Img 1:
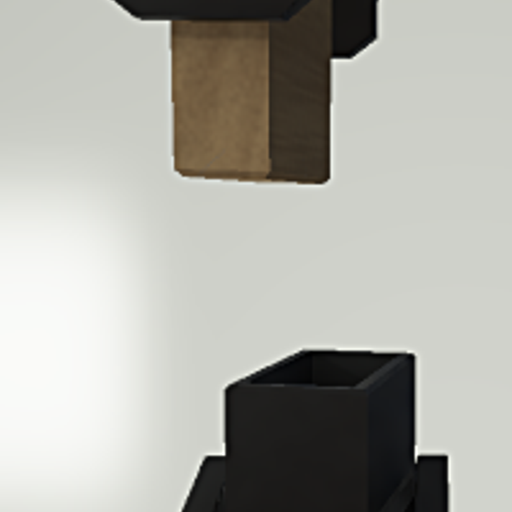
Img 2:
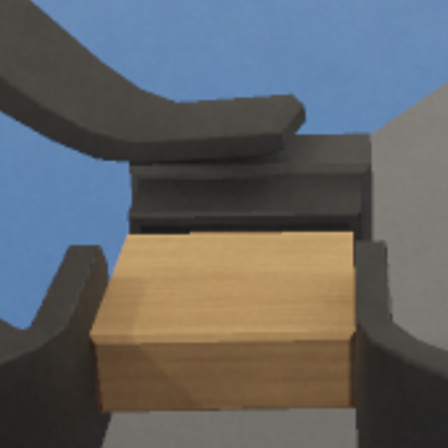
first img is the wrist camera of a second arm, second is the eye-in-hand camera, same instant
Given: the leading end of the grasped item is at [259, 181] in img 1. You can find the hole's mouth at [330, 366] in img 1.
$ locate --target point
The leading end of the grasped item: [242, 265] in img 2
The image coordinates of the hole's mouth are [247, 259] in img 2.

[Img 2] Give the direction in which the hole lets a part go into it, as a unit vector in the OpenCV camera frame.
[-0.04, -0.41, 0.91]
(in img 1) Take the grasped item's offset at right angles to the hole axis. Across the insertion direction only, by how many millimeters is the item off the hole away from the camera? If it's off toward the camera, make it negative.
+2.4 mm
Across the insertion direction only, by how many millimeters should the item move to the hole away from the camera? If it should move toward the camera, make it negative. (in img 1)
-2.4 mm
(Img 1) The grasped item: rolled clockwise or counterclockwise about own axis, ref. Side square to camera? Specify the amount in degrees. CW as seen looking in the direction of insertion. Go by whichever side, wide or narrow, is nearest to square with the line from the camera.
15 degrees clockwise
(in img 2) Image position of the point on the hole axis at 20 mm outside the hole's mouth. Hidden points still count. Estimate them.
[234, 339]
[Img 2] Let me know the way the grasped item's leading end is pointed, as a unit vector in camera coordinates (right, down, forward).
[-0.04, -0.42, 0.91]
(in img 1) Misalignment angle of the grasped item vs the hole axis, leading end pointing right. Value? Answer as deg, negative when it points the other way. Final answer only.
0
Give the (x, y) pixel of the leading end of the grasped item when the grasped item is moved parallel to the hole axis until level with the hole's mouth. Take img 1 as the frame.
[262, 363]
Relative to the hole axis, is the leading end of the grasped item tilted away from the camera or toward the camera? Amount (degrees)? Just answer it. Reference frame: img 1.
0 degrees
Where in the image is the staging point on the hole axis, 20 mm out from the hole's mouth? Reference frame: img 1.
[330, 135]
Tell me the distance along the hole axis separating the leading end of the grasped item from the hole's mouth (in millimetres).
16.1
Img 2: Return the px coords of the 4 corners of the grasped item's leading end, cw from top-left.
[134, 237], [347, 234], [348, 292], [139, 295]
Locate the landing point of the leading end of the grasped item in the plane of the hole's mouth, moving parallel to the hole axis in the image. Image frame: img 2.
[252, 207]
